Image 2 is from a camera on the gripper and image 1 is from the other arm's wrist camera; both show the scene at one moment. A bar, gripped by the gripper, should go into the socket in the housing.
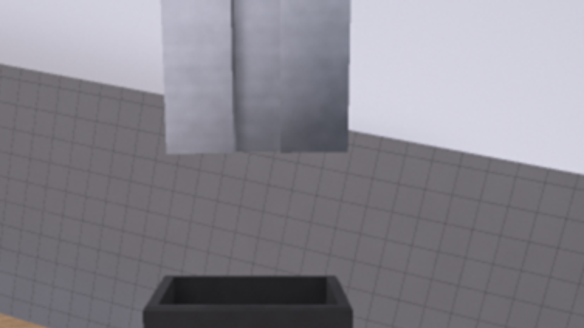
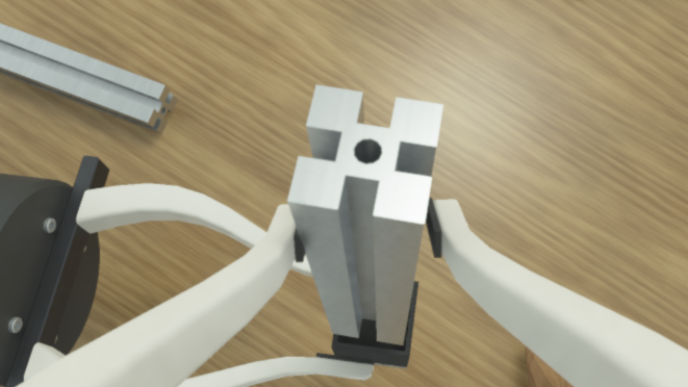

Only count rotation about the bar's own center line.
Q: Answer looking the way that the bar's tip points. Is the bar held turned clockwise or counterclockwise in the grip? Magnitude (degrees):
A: 12 degrees clockwise
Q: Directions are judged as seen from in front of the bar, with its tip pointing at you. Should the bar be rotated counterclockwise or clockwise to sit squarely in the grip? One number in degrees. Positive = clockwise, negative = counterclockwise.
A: 12
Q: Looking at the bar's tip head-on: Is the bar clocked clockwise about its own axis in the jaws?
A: no
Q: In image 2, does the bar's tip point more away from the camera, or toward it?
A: away
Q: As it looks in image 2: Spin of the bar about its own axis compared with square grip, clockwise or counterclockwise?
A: clockwise
